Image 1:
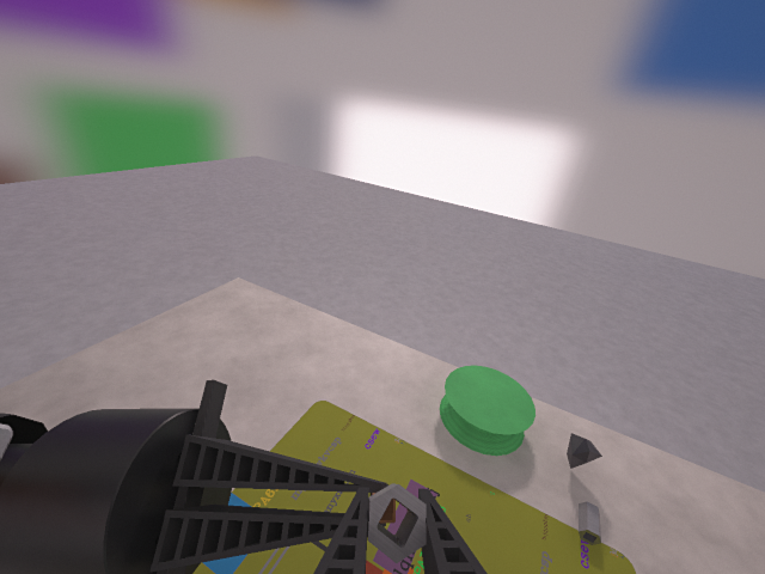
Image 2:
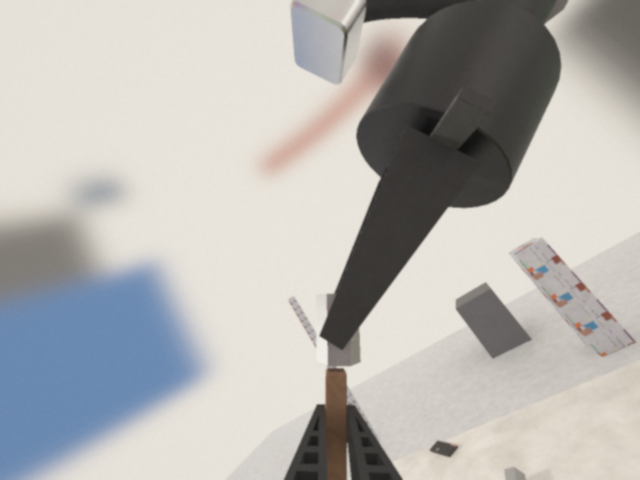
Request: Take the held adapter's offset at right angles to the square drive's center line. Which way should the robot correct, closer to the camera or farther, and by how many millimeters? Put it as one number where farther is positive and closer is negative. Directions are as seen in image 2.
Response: -2.8 mm
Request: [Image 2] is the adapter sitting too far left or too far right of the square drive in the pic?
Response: too far right
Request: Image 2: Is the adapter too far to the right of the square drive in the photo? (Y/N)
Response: Y
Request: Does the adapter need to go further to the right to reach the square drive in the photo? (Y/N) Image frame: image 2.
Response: N
